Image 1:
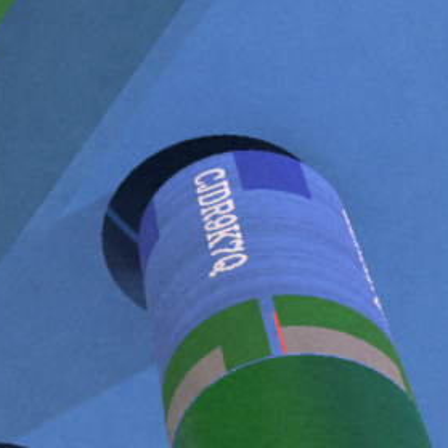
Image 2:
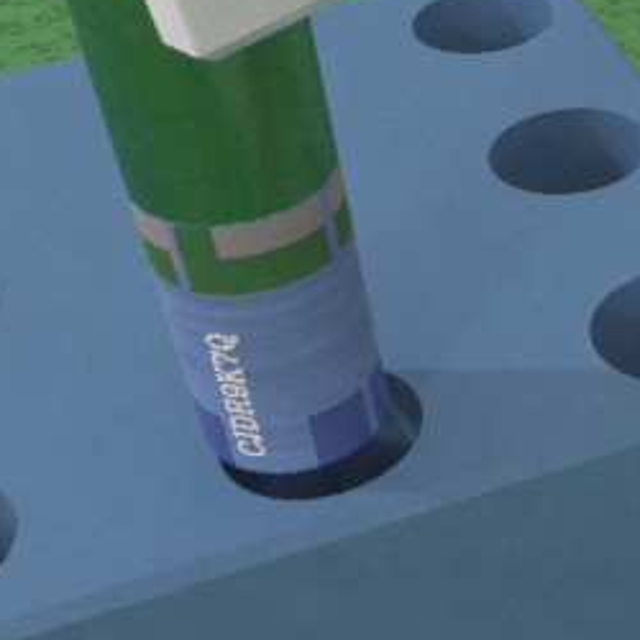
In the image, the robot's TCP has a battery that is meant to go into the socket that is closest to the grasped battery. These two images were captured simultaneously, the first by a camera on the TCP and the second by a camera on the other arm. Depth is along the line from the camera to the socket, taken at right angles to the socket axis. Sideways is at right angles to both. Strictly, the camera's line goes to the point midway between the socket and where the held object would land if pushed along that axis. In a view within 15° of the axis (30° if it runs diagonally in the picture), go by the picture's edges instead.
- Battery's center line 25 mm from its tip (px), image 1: (281, 390)
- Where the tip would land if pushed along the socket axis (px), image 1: (237, 225)

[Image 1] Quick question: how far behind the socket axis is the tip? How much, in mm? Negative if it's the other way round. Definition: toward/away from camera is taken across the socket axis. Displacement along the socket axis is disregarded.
-0.3
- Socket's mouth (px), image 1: (216, 233)
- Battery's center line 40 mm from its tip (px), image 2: (218, 111)
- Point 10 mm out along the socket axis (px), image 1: (232, 287)
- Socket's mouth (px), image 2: (321, 429)
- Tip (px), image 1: (241, 236)
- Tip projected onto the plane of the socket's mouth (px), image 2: (302, 427)
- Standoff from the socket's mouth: 2.3 mm
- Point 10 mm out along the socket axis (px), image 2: (301, 363)
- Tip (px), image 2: (297, 413)

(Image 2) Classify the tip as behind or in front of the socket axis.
Behind
